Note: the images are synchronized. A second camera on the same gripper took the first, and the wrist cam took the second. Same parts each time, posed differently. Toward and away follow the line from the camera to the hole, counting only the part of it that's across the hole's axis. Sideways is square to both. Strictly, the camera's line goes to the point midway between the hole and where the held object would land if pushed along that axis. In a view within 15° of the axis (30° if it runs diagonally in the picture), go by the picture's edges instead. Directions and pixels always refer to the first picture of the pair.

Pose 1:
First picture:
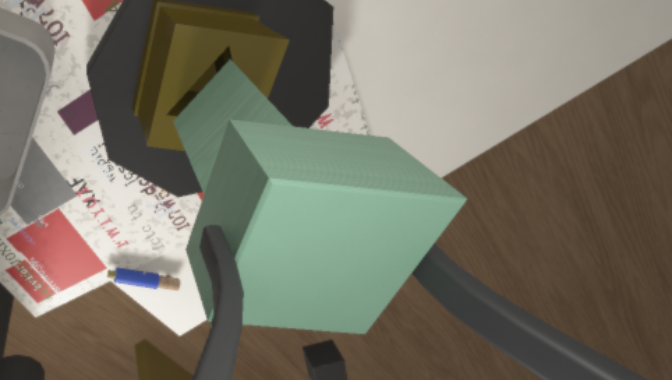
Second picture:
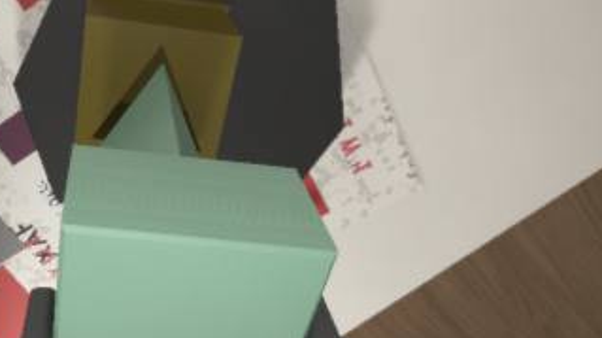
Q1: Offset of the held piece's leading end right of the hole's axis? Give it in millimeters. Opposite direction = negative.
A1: +1.0

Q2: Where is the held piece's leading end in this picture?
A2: [216, 104]

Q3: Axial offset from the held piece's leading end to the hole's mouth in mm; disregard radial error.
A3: 3.6 mm

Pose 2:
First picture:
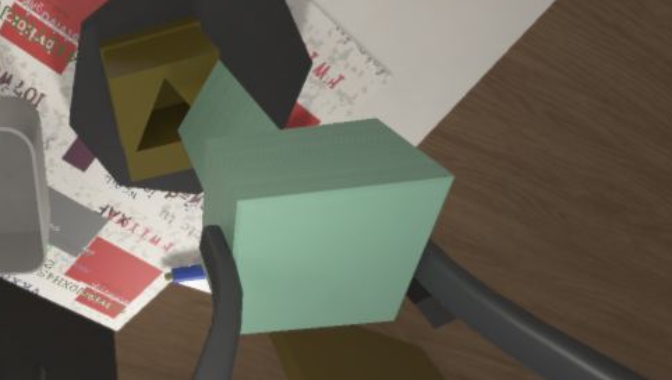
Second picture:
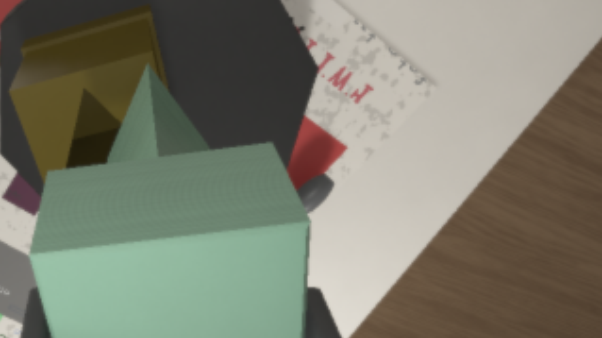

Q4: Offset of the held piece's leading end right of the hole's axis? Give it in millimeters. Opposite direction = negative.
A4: +23.6

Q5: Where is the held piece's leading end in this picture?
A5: [216, 104]

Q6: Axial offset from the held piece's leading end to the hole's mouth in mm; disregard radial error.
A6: 8.0 mm

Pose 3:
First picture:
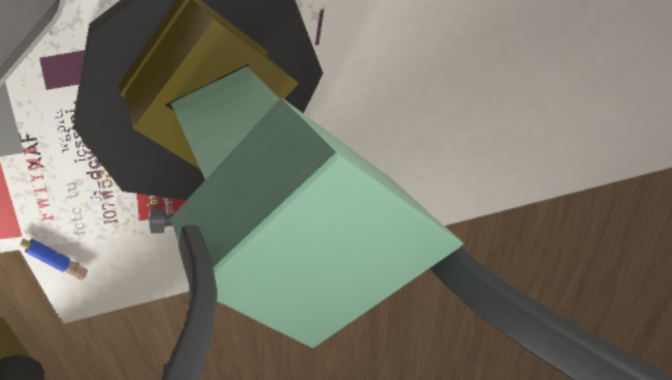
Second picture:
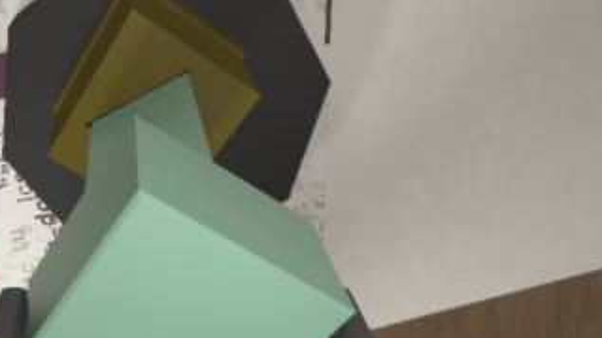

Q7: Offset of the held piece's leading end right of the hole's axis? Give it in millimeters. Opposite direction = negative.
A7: +0.6

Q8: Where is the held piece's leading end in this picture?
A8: [214, 104]

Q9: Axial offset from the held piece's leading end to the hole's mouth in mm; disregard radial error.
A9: 0.2 mm
